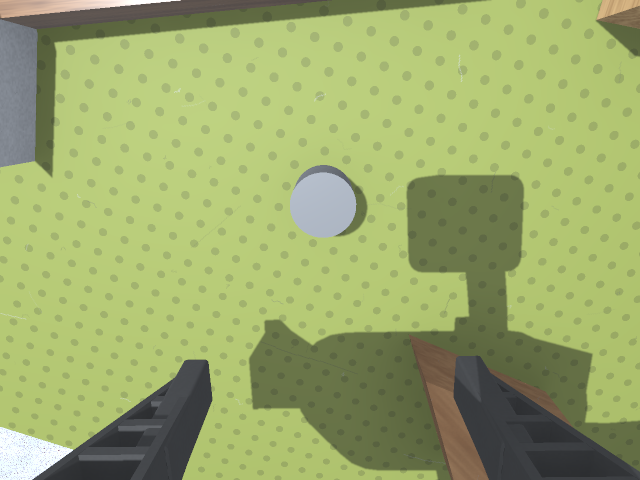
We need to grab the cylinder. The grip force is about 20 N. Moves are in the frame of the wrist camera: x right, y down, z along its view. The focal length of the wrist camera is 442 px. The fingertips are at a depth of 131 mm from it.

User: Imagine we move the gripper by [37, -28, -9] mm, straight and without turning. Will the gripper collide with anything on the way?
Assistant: No.

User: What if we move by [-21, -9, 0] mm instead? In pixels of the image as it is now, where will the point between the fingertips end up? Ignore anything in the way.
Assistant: [260, 347]

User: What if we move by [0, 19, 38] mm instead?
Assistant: [329, 396]

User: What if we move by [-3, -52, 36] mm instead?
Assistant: [320, 209]

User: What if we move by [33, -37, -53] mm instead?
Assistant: [523, 264]

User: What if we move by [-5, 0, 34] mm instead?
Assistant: [317, 350]
